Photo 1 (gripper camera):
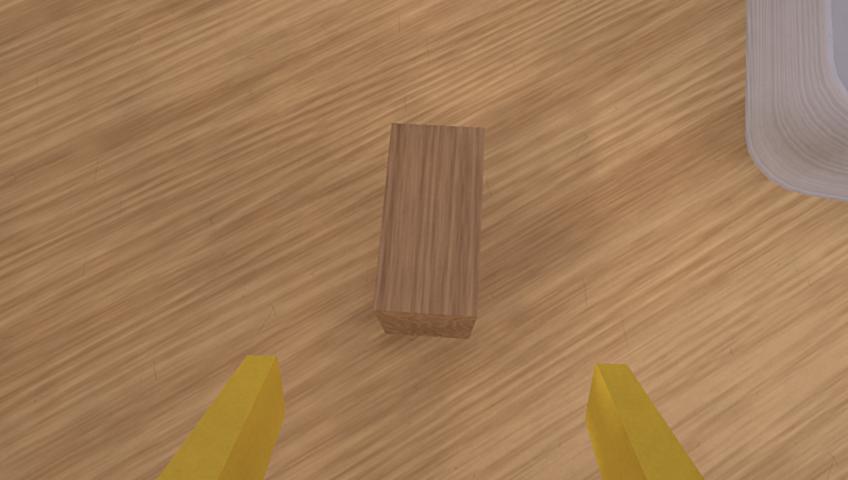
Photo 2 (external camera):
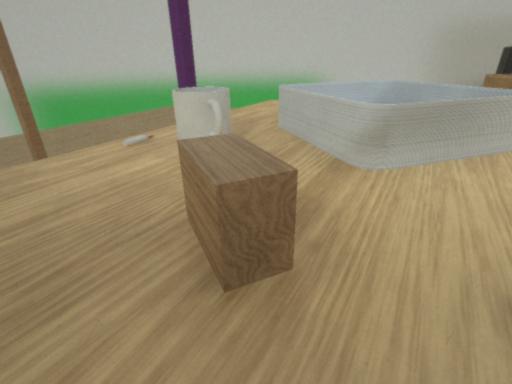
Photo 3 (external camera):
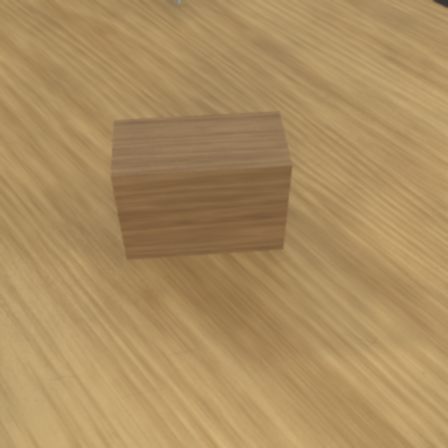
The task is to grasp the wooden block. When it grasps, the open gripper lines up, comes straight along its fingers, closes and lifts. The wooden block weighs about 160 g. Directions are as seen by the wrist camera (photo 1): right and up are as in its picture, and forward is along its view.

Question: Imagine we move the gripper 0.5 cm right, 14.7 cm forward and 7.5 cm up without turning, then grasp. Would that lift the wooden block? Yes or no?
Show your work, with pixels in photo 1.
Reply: Open fingertips: (373, 145) and (506, 147)
Their height above the table: 6.2 cm
Way in: clear.
The fingers overlap it by 1.2 cm from their tips.
Width at the pads: 4.4 cm
Once gripped, the pads press on it about 5° from head-on.
Weight: about 160 g
Center of mass: (432, 237)
The pads can hold that.
Answer: Yes
